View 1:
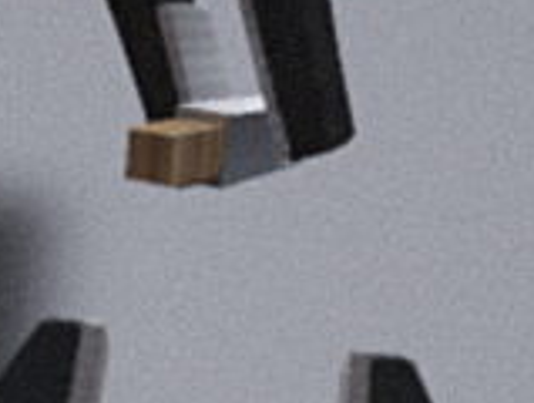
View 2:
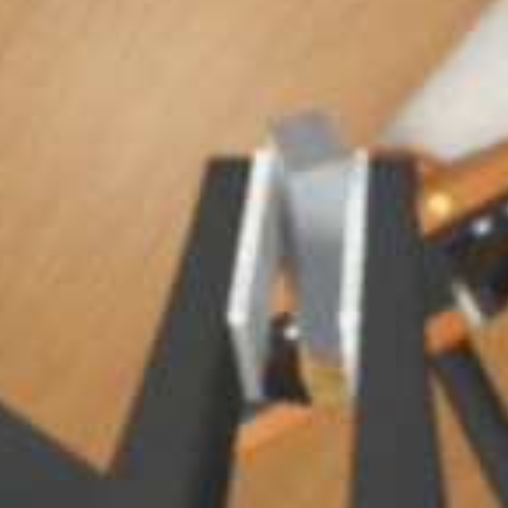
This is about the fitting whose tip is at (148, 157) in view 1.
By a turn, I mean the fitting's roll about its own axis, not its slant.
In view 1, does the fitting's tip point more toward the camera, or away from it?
Toward

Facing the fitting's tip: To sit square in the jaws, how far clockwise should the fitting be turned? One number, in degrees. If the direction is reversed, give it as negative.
-23

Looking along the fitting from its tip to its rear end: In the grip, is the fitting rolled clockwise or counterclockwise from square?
Clockwise

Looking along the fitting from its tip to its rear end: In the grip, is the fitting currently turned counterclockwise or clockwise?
Clockwise
